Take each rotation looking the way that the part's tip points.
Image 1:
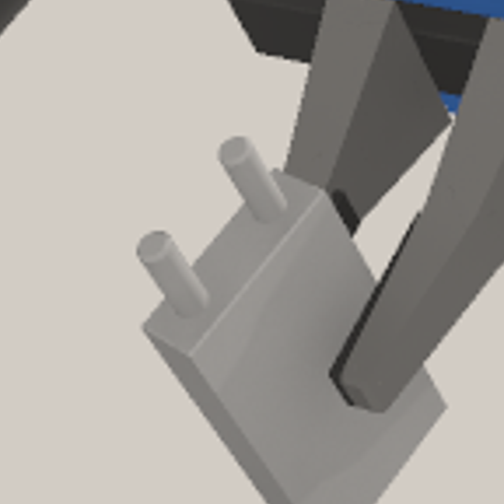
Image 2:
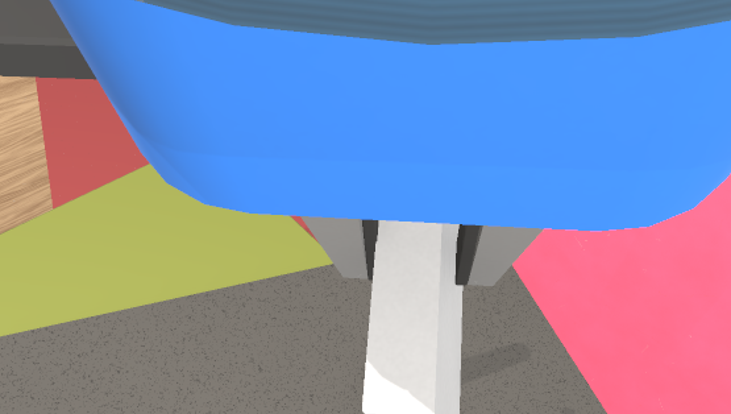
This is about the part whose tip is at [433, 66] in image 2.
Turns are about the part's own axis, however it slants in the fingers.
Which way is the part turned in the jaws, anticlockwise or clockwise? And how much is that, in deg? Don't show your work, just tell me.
Anticlockwise, 10 degrees
